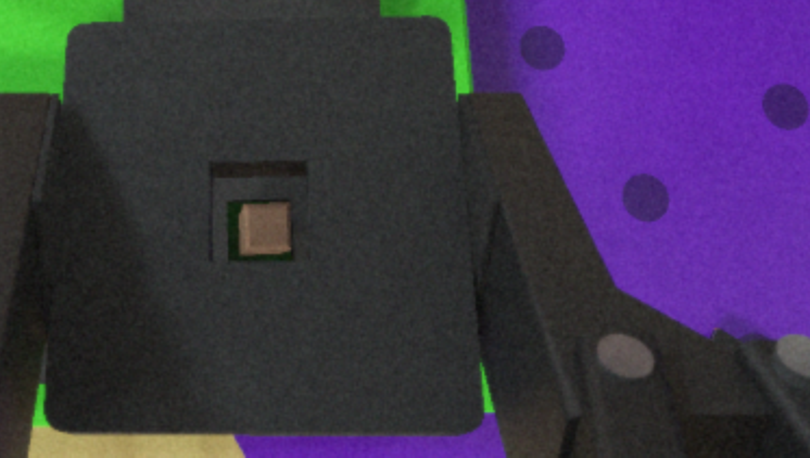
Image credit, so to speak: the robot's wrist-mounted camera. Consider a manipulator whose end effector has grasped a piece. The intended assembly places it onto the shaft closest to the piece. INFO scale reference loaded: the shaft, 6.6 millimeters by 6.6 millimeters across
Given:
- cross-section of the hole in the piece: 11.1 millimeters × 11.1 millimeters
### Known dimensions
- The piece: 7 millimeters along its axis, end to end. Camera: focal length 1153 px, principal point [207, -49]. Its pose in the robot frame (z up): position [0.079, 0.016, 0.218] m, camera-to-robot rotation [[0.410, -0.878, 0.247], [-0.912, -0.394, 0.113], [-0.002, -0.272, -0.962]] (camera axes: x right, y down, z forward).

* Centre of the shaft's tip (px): [268, 226]
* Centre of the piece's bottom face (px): [260, 224]
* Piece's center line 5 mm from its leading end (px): [259, 215]
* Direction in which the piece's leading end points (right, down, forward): [0.07, 0.42, 0.90]
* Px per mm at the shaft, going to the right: 6.9
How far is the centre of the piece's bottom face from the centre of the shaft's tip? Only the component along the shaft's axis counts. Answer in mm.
Can't tell exactly when looking along the axis: roughly 27 to 45 mm. A side view would help.
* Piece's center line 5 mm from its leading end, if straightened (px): [262, 222]
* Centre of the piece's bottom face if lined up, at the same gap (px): [282, 214]
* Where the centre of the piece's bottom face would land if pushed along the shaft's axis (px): [250, 234]
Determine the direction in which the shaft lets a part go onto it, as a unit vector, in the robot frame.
[0.00, 0.00, -1.00]
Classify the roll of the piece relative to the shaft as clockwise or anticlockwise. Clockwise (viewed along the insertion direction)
Clockwise
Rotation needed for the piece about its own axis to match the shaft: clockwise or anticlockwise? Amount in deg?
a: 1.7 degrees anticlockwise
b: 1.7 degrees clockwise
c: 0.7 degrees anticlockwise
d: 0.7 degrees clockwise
a
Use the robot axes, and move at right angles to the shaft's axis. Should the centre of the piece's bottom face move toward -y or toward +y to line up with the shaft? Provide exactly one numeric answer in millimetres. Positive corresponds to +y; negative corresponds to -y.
-1.9
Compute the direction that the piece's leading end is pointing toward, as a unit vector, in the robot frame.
[-0.12, -0.13, -0.98]
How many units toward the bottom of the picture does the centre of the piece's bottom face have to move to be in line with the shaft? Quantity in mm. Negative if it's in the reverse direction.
-1.2
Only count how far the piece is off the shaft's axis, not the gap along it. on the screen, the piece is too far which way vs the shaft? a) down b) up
a
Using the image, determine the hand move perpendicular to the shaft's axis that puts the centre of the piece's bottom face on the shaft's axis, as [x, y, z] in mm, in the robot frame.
[2.1, -1.9, 0.0]
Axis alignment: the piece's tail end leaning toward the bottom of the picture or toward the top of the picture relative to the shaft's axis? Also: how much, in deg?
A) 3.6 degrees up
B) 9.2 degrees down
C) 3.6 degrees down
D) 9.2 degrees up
D
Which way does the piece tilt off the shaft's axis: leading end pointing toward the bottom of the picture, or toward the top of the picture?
Down
